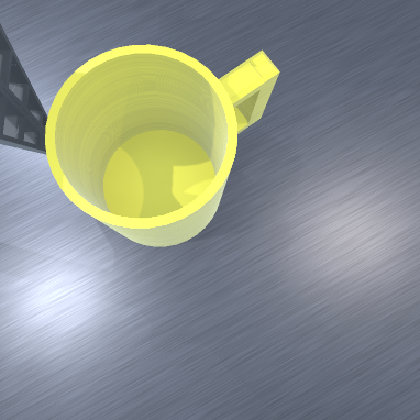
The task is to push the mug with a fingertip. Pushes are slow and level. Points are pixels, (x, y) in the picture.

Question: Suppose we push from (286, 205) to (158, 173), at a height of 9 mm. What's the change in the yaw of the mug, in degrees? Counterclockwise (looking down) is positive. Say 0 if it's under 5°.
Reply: 0
